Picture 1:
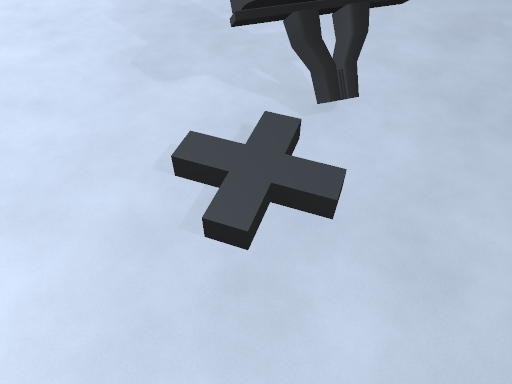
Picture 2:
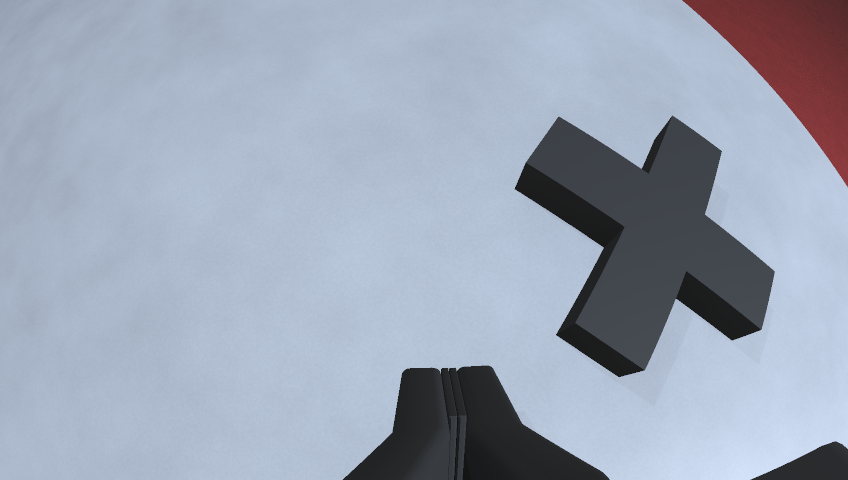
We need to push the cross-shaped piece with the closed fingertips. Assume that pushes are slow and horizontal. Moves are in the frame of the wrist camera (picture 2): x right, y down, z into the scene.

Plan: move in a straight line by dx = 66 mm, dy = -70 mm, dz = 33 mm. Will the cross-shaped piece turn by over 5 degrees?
Yes.
